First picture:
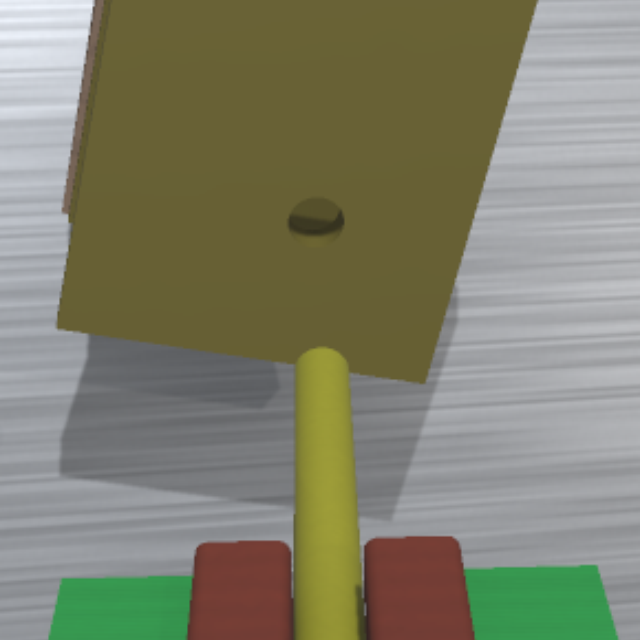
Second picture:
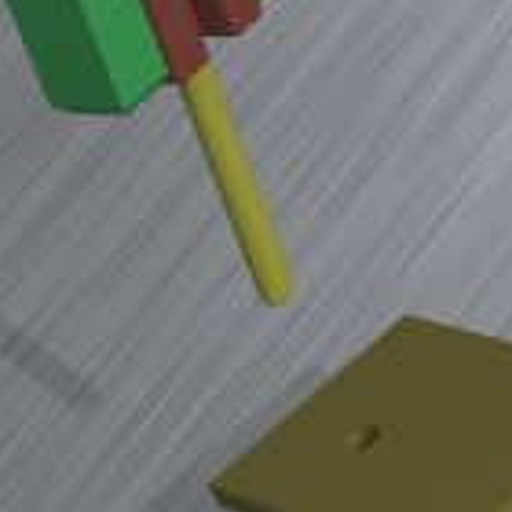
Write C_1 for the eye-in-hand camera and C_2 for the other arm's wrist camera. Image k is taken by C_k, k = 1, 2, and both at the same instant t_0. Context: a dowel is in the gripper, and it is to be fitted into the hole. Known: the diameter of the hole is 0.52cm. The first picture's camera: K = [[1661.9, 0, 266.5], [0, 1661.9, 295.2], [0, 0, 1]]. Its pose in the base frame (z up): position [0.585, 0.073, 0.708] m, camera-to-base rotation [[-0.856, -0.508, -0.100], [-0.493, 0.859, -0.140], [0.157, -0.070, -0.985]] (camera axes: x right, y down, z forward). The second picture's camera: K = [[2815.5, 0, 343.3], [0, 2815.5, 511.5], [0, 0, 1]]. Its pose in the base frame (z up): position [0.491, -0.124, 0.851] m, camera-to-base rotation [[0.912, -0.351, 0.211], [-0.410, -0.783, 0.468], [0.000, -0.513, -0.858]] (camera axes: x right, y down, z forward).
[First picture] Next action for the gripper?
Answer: Tilt the dowel's rear end 3 degrees right and 4 degrees to the far side, pivoting on its tip. Shift the dowel 1.7 mm right and 2.8 mm to the near side. Then slide it straight in.
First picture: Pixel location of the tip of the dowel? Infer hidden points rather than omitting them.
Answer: (321, 368)
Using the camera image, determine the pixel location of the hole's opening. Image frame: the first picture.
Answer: (316, 222)
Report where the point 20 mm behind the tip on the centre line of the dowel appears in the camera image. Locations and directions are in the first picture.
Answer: (325, 500)
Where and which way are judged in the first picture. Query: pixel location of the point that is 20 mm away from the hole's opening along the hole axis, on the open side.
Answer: (335, 331)
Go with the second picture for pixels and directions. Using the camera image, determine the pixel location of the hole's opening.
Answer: (360, 439)
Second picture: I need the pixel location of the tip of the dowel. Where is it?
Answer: (279, 297)
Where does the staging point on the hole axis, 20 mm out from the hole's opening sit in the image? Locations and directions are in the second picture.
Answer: (294, 309)
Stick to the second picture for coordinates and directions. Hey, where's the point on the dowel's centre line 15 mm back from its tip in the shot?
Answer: (238, 191)
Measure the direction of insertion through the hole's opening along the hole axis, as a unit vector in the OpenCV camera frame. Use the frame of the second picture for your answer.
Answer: [0.39, 0.76, 0.52]
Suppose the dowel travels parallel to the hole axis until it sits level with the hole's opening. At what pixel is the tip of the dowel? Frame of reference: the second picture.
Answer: (347, 431)
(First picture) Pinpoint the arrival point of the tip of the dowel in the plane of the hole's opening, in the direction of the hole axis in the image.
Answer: (302, 252)
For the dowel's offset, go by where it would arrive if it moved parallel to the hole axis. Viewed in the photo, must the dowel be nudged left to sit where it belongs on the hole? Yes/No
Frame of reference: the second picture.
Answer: No
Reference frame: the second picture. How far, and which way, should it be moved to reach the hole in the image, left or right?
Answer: 1.0 mm right
